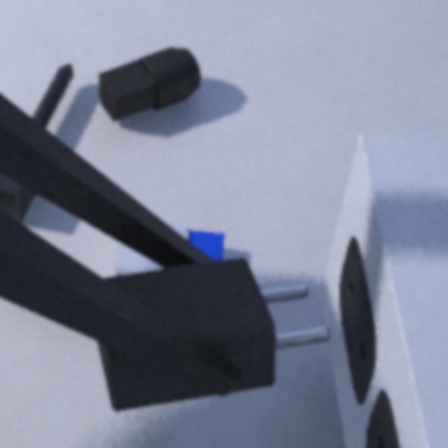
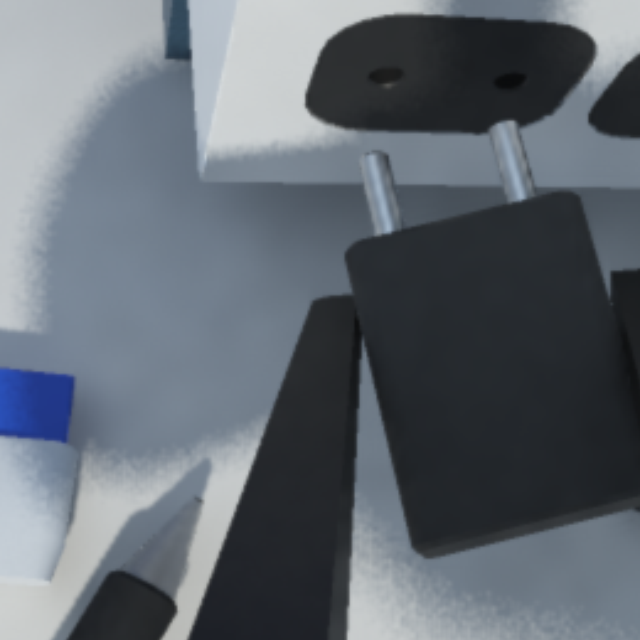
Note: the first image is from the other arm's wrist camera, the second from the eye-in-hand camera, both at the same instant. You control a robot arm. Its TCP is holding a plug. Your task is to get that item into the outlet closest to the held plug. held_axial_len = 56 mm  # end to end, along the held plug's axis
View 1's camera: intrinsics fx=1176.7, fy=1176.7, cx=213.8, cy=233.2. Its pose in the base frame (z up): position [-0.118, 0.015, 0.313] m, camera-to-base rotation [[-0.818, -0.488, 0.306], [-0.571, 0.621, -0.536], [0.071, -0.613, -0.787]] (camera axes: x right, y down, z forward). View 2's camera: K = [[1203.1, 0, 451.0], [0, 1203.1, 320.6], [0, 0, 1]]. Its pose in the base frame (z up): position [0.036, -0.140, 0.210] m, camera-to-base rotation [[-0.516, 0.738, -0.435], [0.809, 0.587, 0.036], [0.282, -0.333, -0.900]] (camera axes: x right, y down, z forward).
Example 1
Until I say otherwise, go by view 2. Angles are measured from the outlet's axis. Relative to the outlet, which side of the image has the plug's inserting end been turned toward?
Left
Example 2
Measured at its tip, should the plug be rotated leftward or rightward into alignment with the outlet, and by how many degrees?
Rightward, 6.6°
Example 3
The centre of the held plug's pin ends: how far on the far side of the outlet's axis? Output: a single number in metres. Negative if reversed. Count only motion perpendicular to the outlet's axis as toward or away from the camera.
-0.001
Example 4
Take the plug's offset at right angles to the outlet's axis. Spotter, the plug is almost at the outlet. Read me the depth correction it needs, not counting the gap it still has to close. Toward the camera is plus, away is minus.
-1 mm
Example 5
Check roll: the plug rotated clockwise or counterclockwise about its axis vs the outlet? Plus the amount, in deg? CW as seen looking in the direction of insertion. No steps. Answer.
Counterclockwise, 19.6°
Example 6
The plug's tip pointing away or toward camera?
toward
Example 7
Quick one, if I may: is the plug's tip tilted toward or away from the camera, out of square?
Toward
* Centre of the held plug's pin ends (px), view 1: (316, 311)
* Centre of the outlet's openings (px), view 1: (356, 320)
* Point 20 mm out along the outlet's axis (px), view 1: (279, 322)
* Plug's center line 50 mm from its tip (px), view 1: (125, 340)
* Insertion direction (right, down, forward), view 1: [0.99, -0.02, 0.11]
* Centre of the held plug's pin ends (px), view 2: (437, 140)
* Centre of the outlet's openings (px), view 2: (449, 80)
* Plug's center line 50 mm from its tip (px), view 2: (526, 481)
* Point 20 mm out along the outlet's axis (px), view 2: (466, 205)
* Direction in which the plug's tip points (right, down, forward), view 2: [-0.24, -0.94, 0.25]
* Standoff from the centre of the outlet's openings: 0.010 m
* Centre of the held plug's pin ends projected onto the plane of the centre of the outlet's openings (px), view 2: (429, 78)
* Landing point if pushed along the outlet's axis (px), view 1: (354, 309)
